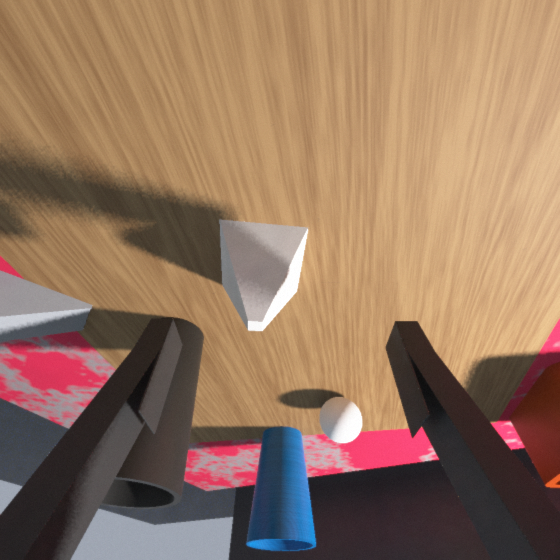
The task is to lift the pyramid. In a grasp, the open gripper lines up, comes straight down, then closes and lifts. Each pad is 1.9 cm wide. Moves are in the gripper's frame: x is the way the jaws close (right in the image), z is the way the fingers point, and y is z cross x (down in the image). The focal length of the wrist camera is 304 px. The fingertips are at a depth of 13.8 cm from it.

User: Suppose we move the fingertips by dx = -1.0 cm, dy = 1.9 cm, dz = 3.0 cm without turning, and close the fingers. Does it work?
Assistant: Yes

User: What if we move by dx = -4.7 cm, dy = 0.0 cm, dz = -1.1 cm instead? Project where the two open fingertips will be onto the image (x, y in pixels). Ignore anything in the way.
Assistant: [61, 351] and [284, 353]

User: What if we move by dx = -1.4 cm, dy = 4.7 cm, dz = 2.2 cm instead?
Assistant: [181, 352] and [338, 354]

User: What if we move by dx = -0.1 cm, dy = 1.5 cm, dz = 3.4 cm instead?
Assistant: [197, 301] and [365, 303]

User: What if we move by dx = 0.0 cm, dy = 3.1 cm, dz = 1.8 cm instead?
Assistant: [198, 341] and [368, 343]
